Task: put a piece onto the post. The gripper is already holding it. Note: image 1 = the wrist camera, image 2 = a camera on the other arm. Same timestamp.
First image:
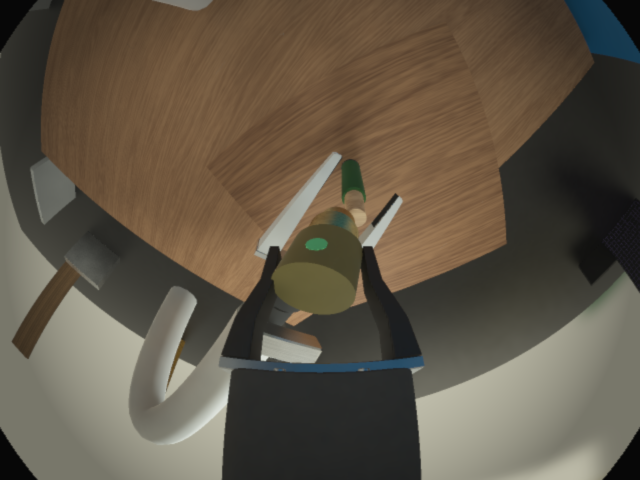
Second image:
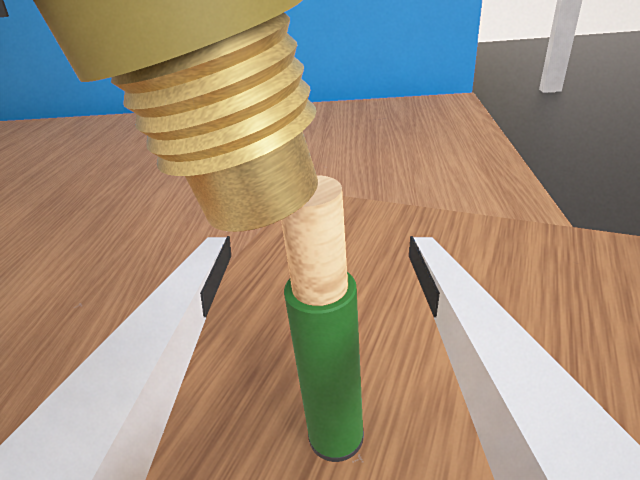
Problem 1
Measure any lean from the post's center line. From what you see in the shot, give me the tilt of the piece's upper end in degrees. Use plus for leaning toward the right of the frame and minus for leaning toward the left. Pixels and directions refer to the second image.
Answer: -11°
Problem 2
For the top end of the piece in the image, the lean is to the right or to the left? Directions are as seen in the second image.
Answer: left
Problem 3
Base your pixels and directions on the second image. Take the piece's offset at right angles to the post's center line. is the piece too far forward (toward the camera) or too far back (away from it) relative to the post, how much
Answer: too far forward, 8.4 mm
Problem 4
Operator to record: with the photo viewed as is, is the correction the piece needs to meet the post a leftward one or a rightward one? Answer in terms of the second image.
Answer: Rightward
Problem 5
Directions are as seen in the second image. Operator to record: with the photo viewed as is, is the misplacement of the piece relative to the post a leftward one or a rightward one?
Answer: Leftward
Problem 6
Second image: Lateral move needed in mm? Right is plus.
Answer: 11.8 mm
